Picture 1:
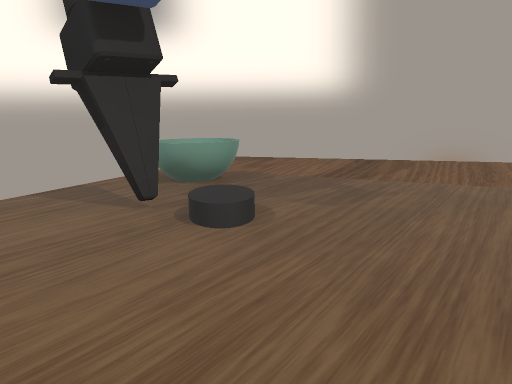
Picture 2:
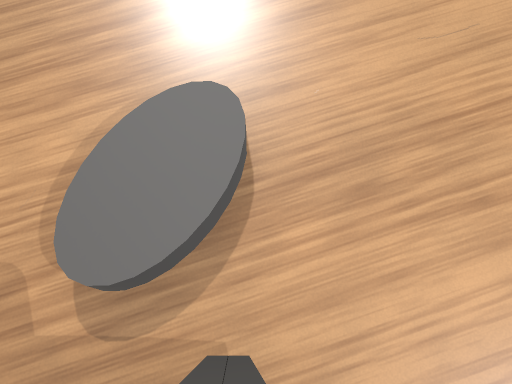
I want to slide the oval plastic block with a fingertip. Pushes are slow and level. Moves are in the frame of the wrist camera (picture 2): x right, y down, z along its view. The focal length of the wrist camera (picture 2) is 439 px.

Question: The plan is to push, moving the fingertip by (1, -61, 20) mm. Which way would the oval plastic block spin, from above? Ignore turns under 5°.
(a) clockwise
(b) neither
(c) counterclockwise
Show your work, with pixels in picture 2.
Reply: The push goes from (228, 366) to (236, 160).
In picture 2, it goes mostly up.
The center of mass is at (158, 183).
The push's line passes right of the center of mass.
Pushing up, right of the center of mass, turns it counterclockwise.
Answer: c
